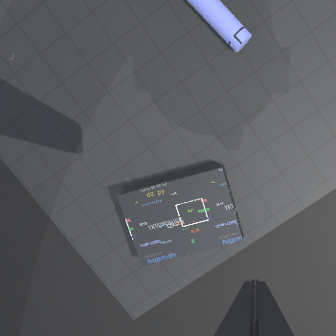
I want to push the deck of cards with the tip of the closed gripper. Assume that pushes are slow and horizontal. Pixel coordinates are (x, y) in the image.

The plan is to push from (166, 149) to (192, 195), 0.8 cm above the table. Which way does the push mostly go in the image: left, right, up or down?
down

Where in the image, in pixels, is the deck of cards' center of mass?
(182, 216)

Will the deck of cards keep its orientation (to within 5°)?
No
